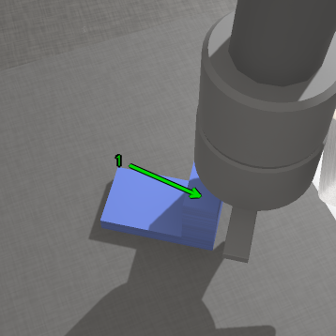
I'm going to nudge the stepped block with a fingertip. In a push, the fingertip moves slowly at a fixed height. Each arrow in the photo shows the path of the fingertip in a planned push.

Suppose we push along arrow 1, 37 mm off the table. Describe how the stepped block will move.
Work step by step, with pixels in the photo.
The push goes from [130, 165] to [199, 195].
In the photo, it goes mostly right.
The center of mass is at [185, 201]. Projected to the push's height, it's at [185, 188].
The push's line passes through the center of mass.
Pushing right, through the center of mass, slides it with almost no turn.
Answer: It slides along with almost no turn.
